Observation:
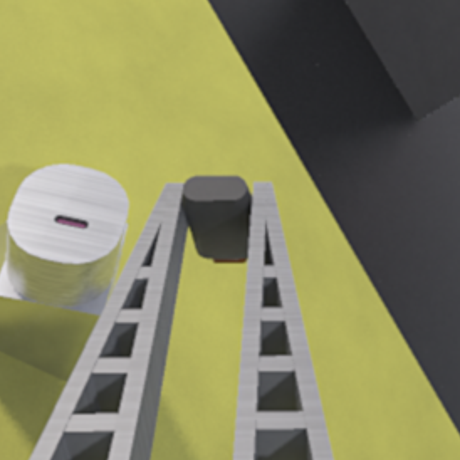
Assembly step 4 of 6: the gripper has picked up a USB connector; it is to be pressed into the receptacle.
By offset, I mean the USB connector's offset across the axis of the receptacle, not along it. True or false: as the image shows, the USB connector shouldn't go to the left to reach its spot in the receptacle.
False

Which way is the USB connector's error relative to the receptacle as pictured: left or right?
Right

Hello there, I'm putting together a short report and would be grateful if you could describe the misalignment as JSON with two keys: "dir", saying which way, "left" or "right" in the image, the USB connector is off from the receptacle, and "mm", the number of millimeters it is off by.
{"dir": "right", "mm": 38.9}

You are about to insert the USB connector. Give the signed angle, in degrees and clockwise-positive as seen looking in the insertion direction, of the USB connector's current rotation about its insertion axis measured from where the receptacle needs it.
-6°

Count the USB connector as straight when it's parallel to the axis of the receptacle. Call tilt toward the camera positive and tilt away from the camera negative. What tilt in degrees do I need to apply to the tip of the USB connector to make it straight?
+15°

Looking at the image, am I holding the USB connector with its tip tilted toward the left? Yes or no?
No

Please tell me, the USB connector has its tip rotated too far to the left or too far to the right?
Too far to the right.

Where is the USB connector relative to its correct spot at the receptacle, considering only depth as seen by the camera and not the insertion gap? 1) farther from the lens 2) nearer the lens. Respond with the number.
2
